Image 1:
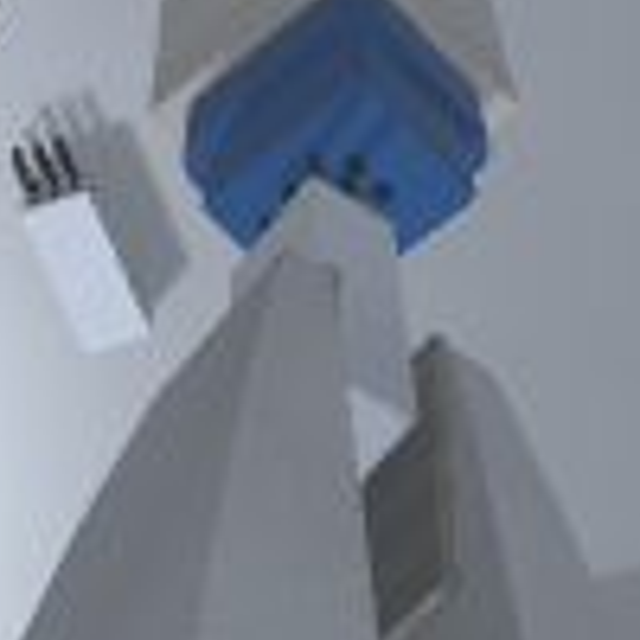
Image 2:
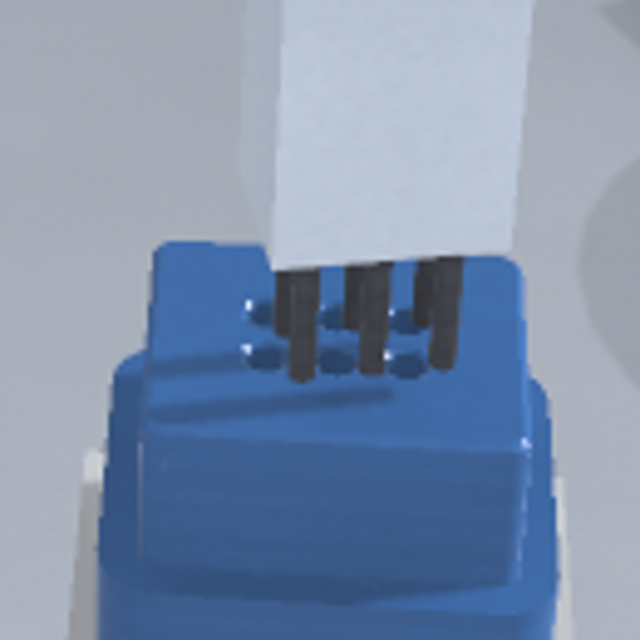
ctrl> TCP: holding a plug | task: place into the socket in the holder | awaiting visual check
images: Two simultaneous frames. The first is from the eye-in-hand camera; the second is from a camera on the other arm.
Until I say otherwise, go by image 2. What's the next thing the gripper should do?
Twist the plug 13° clockwise, as seen from its rear end. Move the plug 0.0014 m left and 0.0025 m to the far side. Then guide it straight in.
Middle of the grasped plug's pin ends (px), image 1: (307, 201)
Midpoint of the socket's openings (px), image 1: (338, 203)
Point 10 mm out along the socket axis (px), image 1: (342, 260)
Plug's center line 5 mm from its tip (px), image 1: (309, 230)
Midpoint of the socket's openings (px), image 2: (336, 337)
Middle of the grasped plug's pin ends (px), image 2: (363, 346)
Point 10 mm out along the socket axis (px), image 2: (345, 176)
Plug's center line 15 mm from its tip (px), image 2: (380, 94)
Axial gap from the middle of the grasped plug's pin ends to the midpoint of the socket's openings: 0.0016 m
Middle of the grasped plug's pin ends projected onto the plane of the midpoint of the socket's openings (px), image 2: (362, 371)
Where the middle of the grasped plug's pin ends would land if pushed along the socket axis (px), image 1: (307, 192)
